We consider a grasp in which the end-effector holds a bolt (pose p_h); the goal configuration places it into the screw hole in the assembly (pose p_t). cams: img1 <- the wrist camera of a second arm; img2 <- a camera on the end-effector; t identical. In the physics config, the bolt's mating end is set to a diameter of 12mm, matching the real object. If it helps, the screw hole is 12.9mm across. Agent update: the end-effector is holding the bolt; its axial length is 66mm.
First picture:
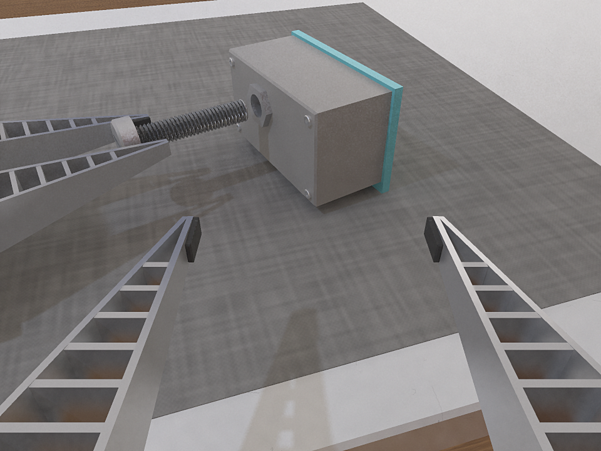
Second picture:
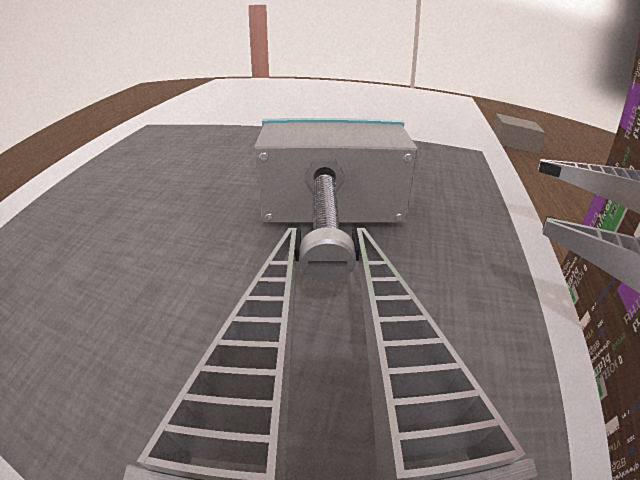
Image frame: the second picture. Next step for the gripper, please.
It's lined up and straight, so push it straight in.
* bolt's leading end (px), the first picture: [243, 109]
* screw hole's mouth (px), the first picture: [256, 106]
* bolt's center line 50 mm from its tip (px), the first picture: [151, 135]
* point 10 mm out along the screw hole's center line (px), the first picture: [239, 110]
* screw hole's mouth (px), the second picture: [324, 177]
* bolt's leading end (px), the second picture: [324, 183]
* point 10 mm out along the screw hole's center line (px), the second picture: [325, 185]
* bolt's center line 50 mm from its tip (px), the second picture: [326, 239]
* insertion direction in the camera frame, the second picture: [0.00, -0.60, 0.80]
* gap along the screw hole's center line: 7 mm
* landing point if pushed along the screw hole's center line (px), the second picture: [324, 177]
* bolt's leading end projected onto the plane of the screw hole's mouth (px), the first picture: [256, 106]
